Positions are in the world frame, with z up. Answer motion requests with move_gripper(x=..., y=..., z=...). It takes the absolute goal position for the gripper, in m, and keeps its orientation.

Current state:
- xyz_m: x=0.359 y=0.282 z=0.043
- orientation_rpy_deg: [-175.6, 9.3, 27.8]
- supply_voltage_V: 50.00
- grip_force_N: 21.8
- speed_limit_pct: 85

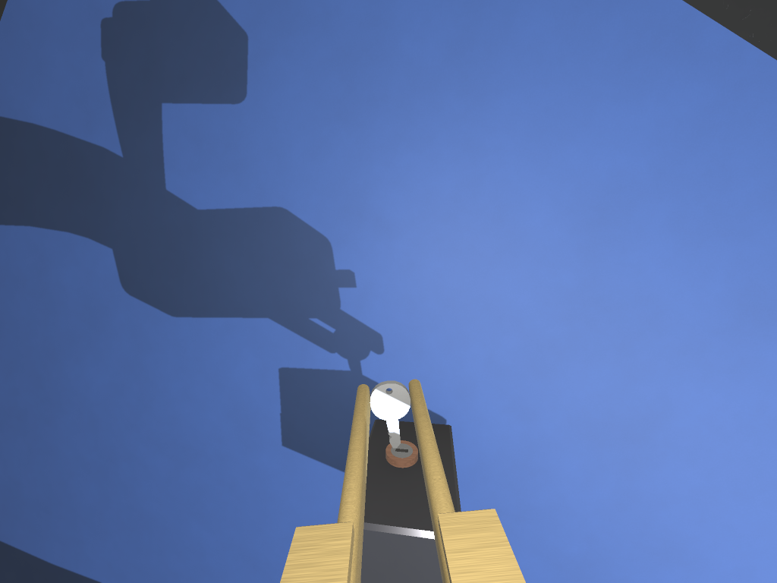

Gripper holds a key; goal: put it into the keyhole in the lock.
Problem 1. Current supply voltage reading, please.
50.00 V
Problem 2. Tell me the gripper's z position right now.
0.043 m
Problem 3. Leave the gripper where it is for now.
move_gripper(x=0.359, y=0.282, z=0.043)
